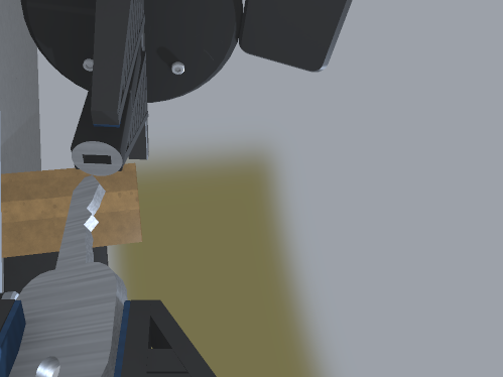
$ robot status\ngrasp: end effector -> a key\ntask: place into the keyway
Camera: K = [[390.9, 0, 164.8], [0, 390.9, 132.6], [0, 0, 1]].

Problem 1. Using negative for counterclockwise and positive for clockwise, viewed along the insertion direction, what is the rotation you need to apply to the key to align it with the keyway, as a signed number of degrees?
+23.4°

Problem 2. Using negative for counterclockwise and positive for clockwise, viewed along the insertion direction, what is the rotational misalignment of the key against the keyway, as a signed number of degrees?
-23.4°

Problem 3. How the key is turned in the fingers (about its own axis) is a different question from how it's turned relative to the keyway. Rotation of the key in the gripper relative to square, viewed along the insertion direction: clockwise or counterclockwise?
Counterclockwise

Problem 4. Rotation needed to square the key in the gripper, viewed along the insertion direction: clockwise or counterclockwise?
Clockwise

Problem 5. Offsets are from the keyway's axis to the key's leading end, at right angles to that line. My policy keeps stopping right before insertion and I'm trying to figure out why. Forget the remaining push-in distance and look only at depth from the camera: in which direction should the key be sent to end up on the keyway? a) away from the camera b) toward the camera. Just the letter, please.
a

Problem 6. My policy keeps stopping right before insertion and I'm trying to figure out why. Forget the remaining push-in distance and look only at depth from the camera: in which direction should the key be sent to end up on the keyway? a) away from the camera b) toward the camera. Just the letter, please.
a

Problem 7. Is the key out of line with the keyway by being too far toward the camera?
Yes

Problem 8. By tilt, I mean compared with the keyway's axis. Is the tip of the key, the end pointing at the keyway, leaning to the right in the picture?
No
